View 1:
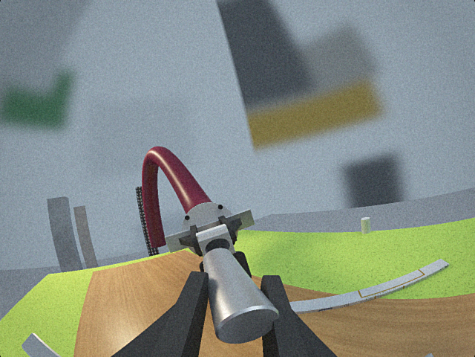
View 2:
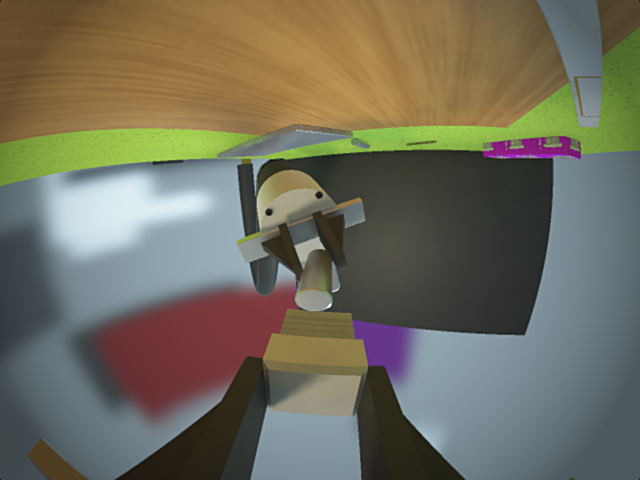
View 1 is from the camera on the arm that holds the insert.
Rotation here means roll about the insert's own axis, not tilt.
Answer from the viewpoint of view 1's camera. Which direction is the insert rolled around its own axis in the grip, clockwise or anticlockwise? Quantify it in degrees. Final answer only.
anticlockwise, 20.2 degrees
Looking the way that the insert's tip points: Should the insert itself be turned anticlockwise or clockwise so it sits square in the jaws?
clockwise
